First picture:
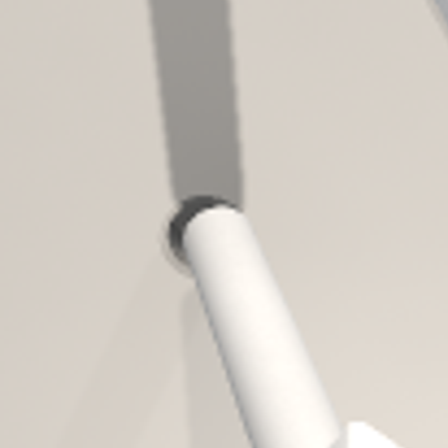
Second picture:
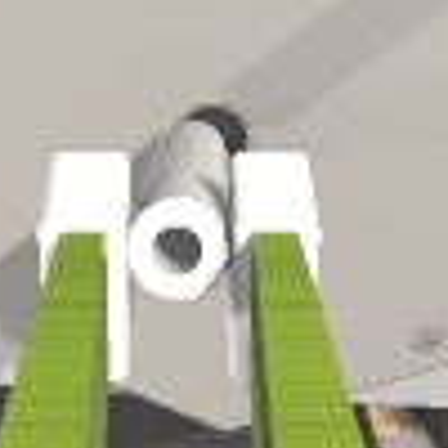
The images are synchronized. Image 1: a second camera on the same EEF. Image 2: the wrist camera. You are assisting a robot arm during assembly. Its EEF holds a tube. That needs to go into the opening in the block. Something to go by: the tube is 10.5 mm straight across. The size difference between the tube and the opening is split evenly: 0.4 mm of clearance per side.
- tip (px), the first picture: (218, 239)
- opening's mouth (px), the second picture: (212, 142)
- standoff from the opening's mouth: 6.7 mm
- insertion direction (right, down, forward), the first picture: [-0.11, -0.35, 0.93]
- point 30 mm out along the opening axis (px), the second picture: (210, 212)
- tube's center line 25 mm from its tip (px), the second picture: (189, 173)
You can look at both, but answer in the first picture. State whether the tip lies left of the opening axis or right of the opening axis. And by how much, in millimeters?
2.0 mm right
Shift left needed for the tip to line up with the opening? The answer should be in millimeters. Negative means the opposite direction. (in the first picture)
2.0
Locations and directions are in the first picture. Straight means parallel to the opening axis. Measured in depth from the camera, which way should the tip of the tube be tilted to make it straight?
Away from the camera
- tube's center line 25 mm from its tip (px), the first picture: (253, 327)
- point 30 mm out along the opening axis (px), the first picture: (199, 316)
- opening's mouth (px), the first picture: (205, 238)
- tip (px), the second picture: (192, 153)
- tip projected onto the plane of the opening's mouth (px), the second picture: (193, 139)
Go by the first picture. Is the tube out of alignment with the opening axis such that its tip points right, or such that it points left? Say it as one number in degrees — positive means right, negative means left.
-12
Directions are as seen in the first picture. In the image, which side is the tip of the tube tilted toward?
Left
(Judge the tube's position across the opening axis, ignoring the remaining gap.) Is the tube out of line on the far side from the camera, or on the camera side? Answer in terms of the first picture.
On the camera side, 2.4 mm.
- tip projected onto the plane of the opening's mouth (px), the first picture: (219, 224)
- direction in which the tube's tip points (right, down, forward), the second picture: [0.03, -0.19, 0.98]
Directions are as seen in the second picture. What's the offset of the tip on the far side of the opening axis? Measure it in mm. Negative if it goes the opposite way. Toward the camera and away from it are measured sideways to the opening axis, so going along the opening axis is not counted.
-0.3
